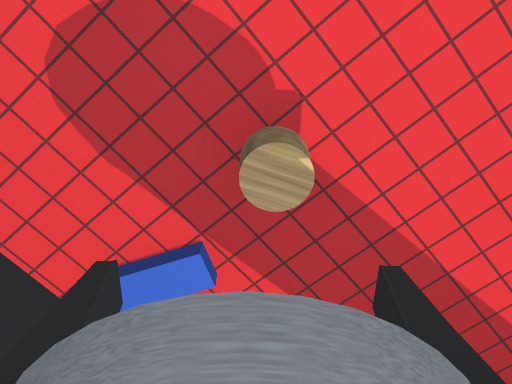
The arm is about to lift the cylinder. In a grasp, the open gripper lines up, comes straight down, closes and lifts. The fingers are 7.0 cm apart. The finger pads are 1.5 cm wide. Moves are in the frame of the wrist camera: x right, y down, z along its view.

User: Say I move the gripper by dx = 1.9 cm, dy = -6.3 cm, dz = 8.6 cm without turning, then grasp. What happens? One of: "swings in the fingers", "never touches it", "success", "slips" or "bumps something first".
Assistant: never touches it
